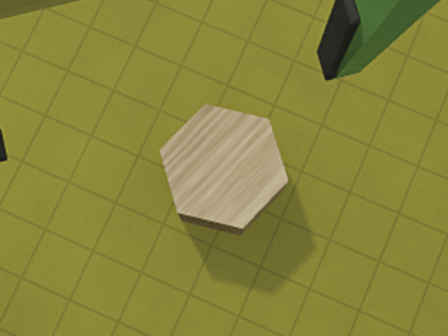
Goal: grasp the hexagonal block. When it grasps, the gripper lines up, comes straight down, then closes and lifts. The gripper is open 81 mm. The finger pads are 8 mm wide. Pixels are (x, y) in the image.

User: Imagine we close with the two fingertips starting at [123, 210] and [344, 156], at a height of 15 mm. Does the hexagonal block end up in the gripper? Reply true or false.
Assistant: true
